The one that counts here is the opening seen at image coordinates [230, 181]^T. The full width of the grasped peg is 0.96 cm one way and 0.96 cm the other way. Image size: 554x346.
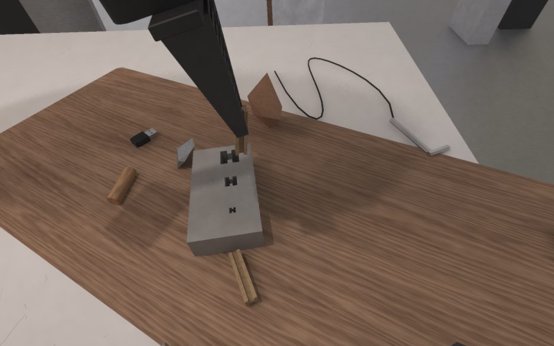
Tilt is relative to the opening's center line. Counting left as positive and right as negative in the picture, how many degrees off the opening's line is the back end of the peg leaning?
-8°
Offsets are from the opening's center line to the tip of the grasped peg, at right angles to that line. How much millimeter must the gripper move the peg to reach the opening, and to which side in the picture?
14.1 mm to the left
